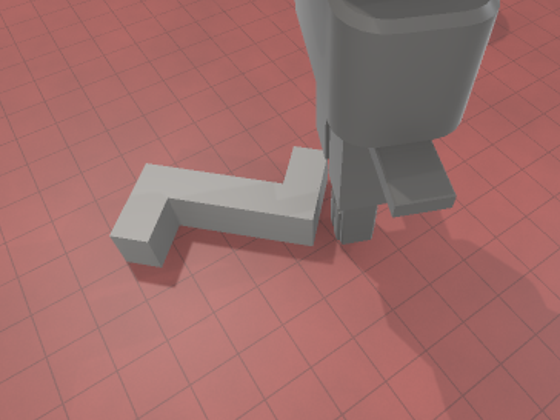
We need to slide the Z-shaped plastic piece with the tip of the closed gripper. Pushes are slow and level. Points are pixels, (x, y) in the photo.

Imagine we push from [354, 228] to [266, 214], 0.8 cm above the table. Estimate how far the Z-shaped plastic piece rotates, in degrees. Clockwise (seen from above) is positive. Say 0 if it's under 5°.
0
